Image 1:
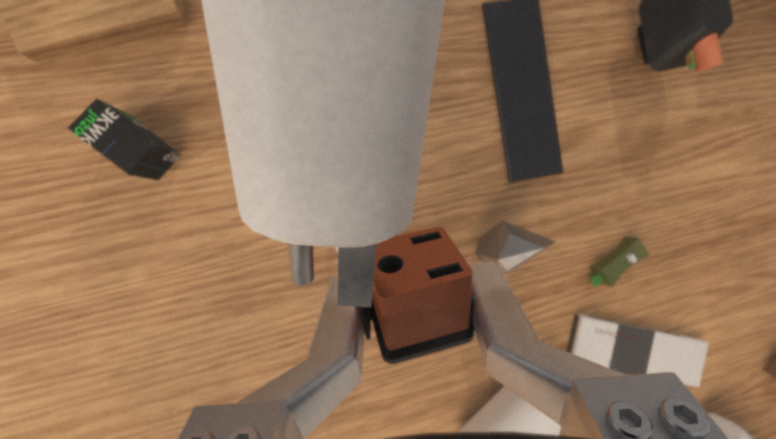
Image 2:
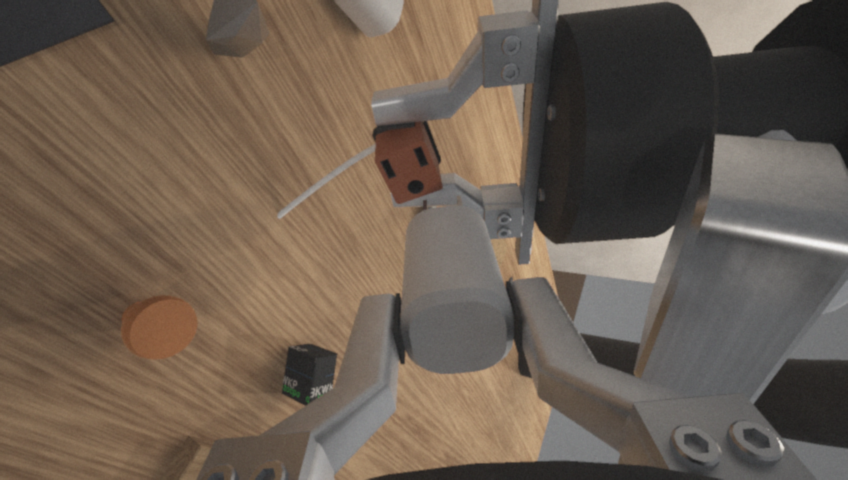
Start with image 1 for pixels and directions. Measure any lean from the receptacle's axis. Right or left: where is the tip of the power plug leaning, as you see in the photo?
left
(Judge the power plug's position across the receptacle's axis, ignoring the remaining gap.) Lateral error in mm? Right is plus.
-19 mm
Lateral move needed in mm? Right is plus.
19 mm
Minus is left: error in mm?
-19 mm
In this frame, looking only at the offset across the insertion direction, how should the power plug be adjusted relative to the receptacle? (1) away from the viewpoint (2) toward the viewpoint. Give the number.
1
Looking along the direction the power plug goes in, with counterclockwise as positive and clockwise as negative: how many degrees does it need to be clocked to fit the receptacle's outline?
13.2°
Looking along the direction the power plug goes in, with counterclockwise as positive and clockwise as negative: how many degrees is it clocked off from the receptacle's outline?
-13.2°
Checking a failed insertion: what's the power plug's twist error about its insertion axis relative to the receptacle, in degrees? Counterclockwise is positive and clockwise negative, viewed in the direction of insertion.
-13.2°
